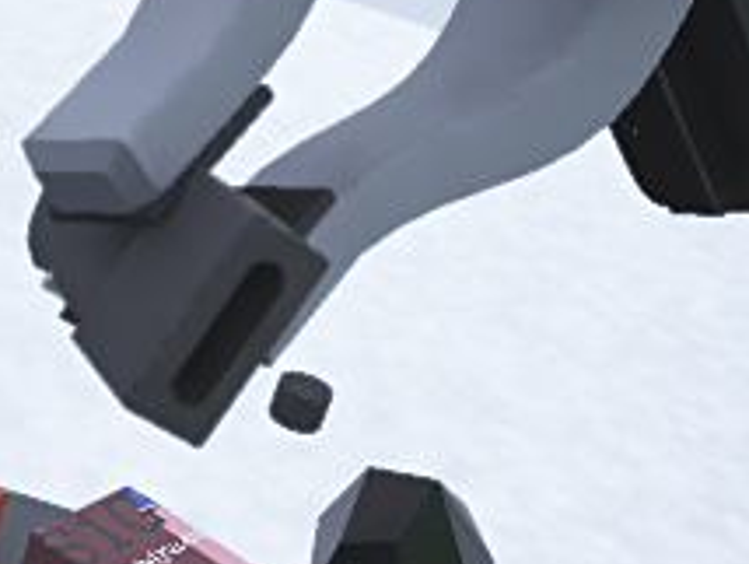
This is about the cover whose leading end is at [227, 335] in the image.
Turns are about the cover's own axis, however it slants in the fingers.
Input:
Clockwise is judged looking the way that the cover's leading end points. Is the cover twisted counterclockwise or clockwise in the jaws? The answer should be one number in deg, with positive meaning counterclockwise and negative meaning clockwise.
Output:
-21
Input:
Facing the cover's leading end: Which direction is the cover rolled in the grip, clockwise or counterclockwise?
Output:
counterclockwise
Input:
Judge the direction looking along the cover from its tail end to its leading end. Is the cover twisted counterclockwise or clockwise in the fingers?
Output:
clockwise
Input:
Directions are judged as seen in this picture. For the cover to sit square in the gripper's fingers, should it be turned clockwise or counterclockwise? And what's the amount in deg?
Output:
21° clockwise
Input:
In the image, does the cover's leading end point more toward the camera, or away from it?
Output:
toward
